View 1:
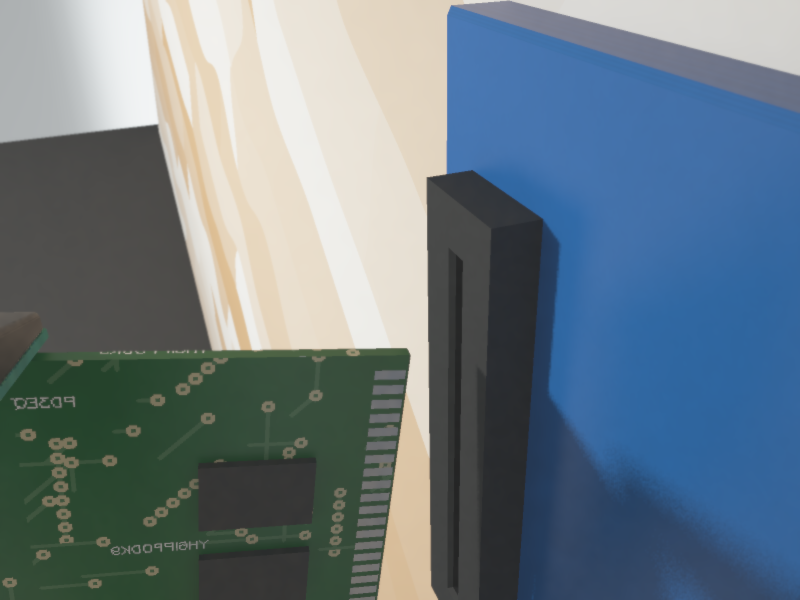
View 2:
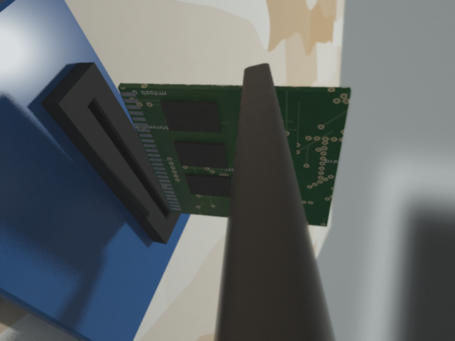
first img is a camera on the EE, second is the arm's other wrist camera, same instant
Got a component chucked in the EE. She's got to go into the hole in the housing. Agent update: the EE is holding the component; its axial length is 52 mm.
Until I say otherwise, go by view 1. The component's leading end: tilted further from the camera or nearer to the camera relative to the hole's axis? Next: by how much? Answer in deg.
nearer, 0.5 degrees
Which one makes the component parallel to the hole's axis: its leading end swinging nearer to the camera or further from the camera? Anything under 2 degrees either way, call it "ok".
ok
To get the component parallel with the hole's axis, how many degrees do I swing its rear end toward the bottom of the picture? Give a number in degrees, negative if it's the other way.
12.3
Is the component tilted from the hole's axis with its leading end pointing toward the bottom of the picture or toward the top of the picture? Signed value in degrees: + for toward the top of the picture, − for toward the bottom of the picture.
-12.3
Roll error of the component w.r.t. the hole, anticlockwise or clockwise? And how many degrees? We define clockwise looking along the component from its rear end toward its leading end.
0.0 degrees
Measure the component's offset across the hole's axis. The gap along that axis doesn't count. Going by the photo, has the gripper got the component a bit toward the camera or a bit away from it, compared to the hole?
A bit away from the camera, 4 mm.
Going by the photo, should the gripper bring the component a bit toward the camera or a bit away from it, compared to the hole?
A bit toward the camera, 4 mm.
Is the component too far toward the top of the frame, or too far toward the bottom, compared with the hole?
Too far toward the bottom
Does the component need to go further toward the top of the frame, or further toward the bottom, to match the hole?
Further toward the top
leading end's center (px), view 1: [385, 531]
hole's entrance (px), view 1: [453, 449]
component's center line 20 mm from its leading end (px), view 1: [227, 543]
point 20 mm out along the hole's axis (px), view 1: [306, 491]
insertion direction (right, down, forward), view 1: [0.93, -0.20, 0.32]
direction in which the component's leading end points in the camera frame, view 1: [0.97, 0.00, 0.25]
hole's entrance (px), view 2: [136, 169]
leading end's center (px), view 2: [150, 160]
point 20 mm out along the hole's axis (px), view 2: [190, 175]
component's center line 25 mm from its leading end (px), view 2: [234, 165]
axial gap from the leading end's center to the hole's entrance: 11 mm
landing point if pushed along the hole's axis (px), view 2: [121, 157]
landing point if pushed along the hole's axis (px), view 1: [460, 508]
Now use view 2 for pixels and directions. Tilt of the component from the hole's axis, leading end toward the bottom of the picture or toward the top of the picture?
down
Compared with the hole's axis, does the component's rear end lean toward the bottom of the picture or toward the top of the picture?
up
